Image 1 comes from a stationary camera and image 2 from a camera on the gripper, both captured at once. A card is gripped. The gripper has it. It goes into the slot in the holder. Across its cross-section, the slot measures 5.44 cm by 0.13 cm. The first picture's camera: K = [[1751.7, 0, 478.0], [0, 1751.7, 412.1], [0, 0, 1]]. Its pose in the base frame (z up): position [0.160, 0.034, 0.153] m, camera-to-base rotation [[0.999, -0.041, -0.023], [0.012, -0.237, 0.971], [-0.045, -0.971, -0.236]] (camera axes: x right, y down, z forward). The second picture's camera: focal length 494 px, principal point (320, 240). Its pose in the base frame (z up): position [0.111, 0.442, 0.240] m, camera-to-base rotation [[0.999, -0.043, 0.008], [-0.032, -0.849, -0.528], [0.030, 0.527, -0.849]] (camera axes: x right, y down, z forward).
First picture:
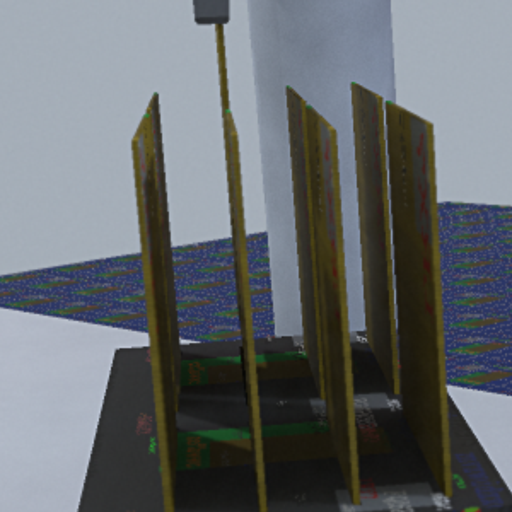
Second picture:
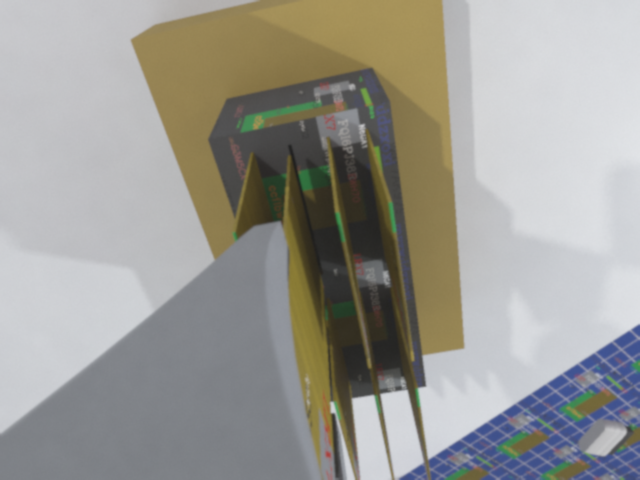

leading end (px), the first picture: (242, 328)
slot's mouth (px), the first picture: (245, 373)
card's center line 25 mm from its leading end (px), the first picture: (232, 194)
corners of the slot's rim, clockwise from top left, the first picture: (239, 347), (245, 347), (253, 404), (246, 405)
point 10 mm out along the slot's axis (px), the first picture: (241, 321)
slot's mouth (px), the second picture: (307, 214)
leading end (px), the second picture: (307, 227)
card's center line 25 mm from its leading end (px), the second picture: (308, 269)
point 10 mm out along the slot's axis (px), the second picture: (307, 229)
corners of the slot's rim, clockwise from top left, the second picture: (288, 147), (292, 147), (322, 272), (319, 273)
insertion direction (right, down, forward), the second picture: [-0.03, -0.53, 0.85]
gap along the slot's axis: 8.8 mm
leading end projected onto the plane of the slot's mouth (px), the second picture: (307, 214)
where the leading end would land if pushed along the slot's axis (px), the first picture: (246, 373)
